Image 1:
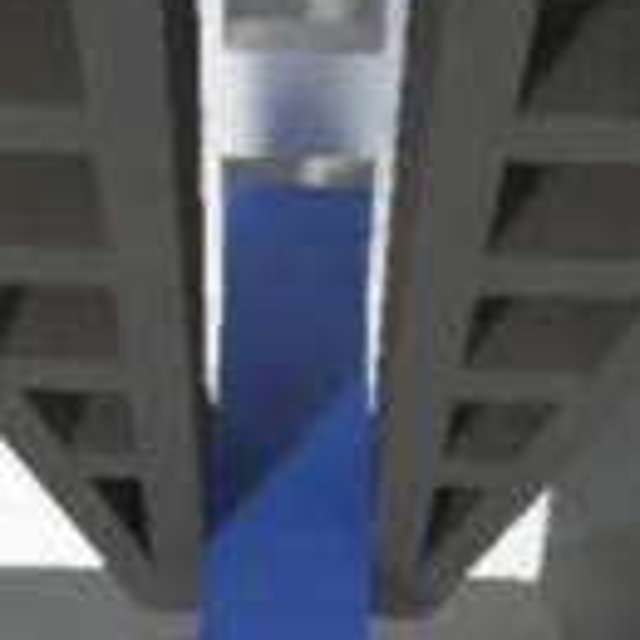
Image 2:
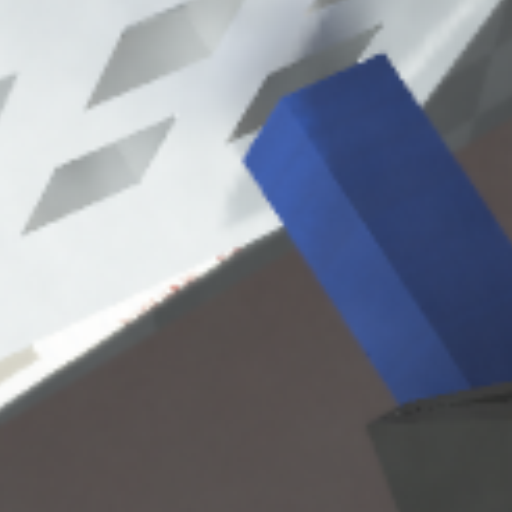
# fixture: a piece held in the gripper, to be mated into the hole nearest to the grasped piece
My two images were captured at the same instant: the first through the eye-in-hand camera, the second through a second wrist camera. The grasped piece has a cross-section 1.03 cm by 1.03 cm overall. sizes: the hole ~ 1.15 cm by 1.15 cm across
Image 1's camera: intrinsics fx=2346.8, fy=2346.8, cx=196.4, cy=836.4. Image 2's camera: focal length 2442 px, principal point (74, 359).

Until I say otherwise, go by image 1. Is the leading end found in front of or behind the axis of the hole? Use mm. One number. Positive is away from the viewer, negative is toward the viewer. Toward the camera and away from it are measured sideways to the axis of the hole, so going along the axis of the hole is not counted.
1
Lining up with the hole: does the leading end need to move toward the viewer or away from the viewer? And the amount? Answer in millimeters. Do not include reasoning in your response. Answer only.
1 mm toward
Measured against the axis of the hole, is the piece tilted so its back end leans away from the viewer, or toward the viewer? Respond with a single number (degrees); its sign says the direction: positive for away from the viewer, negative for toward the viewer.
0
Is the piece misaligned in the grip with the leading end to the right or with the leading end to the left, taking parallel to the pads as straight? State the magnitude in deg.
0°
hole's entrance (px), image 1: (296, 224)
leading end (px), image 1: (295, 244)
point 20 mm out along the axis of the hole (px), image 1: (291, 395)
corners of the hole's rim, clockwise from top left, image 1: (220, 155), (377, 159), (370, 289), (219, 286)
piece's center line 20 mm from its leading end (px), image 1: (290, 418)
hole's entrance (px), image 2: (302, 85)
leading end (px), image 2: (311, 106)
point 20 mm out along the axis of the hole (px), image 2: (438, 291)
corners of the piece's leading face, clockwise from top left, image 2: (281, 97), (384, 51), (340, 115), (241, 160)
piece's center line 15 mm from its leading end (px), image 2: (413, 260)
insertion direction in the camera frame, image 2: [-0.51, -0.83, 0.23]
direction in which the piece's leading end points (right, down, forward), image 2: [-0.51, -0.83, 0.23]
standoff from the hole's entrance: 2 mm
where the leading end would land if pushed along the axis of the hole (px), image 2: (300, 88)
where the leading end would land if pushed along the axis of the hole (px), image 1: (296, 230)
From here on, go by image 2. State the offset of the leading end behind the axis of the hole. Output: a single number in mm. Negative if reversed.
0
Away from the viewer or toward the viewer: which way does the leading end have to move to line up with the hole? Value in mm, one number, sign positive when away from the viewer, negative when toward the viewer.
0
